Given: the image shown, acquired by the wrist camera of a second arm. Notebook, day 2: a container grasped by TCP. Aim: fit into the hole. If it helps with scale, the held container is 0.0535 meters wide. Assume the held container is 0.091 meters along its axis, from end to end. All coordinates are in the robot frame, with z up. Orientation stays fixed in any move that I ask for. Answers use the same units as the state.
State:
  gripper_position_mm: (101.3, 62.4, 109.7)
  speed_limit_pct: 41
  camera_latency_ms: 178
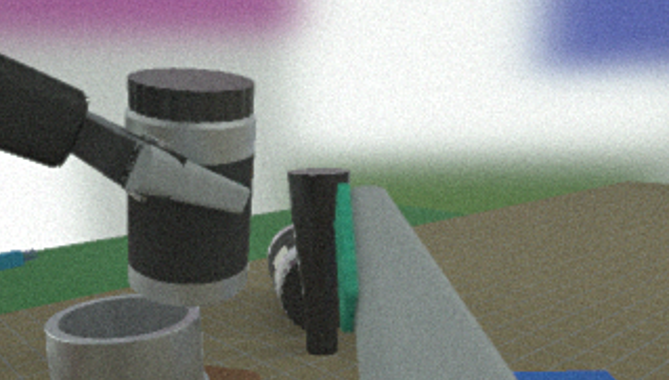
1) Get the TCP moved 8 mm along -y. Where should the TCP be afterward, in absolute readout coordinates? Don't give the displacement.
(101.3, 54.4, 109.7)
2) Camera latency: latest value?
178 ms
